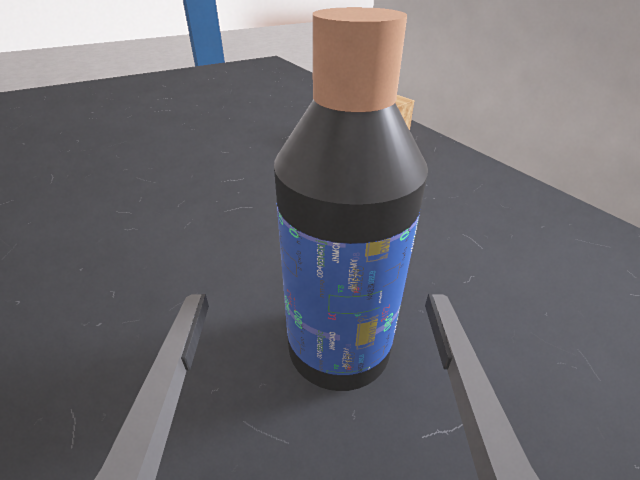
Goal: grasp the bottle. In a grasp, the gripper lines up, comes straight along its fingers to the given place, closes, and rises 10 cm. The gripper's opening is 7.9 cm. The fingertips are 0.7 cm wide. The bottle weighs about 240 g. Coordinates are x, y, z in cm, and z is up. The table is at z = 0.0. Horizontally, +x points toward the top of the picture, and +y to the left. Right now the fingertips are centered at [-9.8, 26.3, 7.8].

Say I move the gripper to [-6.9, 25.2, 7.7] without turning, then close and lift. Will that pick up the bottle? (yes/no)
yes

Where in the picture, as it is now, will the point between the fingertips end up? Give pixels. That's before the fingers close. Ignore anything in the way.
[343, 248]

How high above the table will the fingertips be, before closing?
7.7 cm

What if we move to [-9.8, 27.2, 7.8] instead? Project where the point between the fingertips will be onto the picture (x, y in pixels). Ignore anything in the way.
[292, 299]

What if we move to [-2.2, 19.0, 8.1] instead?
[460, 185]

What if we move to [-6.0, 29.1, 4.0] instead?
[263, 293]

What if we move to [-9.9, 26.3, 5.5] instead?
[317, 339]

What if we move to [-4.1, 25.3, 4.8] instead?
[337, 257]

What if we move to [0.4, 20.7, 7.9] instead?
[415, 164]

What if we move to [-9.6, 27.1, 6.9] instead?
[295, 311]

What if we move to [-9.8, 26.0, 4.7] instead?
[325, 350]
